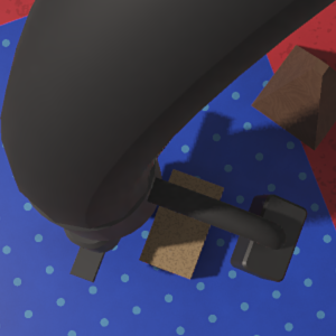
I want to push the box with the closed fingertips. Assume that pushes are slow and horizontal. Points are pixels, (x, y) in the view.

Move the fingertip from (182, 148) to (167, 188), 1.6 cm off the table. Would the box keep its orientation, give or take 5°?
No
